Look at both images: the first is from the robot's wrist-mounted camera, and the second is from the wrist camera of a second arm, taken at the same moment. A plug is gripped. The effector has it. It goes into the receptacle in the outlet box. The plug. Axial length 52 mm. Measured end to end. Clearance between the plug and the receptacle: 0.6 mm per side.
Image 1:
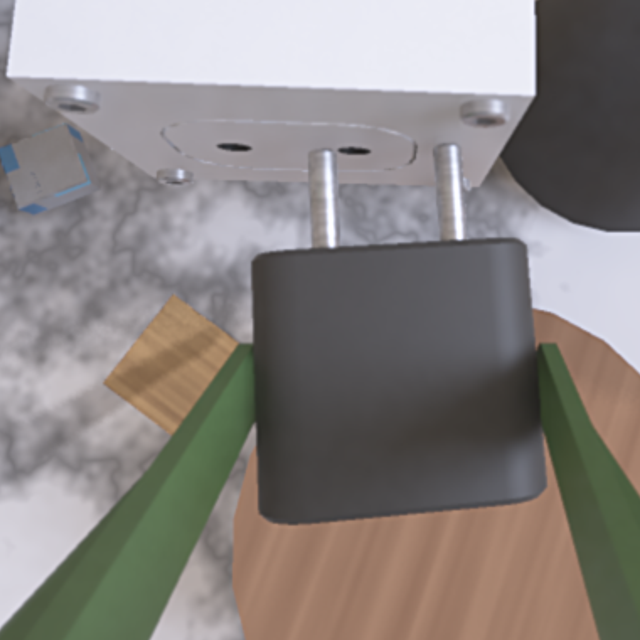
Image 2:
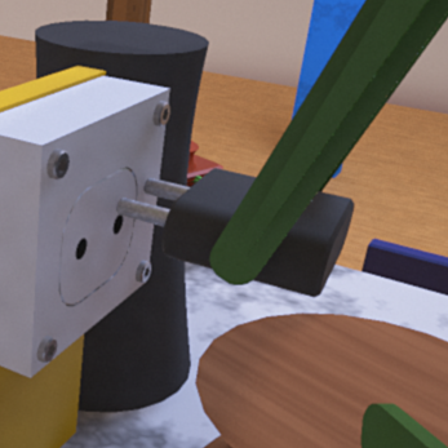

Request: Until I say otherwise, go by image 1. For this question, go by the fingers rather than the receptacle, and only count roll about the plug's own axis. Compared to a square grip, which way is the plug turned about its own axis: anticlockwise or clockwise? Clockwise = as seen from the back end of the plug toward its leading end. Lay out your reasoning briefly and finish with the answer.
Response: Across its leading end, its midline runs from [307, 151] to [460, 144]
Square in the fingers, that would run from [308, 153] to [460, 143]
So it's rolled about 6° clockwise
So: Clockwise

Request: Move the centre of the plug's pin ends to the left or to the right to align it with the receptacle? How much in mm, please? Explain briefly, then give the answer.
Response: Leading end at [384, 148], receptacle at [294, 149]
Gap along the axis ≈ 1.1 mm
Pushed straight in, it lands at [385, 141]
Its miss has a component of 89.9 px to the right
Scale that way ≈ 6.45 px/mm
Offset = 89.9 / 6.45 = 13.9 mm
So: Left, 13.9 mm

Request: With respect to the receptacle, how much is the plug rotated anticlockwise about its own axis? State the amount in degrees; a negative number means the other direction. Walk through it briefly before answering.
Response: Across its leading end, its midline runs from [307, 151] to [460, 144]
Matched to the receptacle, that would run from [308, 152] to [460, 144]
So it's rolled about 2° clockwise
So: -2

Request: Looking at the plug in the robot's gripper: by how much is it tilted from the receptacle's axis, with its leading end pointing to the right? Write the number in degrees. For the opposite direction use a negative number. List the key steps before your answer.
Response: Leading end at [384, 148]
50 mm back along its center line: [404, 490]
If it were straight, that would be at [375, 493]
The difference has a component of 30.2 px to the right
At about 7.06 px/mm, that's 30.2 / 7.06 = 4.3 mm
Its back end leans asin(4.3 / 50) = 5° that way, so its leading end points to the left
So: -5

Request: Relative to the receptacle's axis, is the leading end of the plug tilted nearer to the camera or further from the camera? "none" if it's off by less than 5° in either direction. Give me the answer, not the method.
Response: none

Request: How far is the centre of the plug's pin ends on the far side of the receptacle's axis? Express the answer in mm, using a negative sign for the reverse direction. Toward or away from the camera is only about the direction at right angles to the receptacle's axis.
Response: -7.8

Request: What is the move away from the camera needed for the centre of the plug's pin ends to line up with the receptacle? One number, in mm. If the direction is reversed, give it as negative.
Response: 7.8
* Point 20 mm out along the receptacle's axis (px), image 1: [288, 274]
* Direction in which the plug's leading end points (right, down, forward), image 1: [-0.07, -0.99, 0.15]
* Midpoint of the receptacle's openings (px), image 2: [100, 236]
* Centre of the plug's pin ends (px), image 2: [133, 195]
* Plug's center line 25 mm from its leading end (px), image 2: [226, 218]
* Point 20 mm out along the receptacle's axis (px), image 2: [173, 257]
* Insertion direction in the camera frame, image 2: [-0.83, -0.27, 0.48]
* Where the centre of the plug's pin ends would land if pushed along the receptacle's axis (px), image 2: [129, 194]

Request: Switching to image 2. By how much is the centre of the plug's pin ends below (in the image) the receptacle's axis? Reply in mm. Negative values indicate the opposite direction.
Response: -12.3

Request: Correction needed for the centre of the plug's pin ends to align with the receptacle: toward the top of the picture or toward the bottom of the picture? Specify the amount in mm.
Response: Down, 12.3 mm
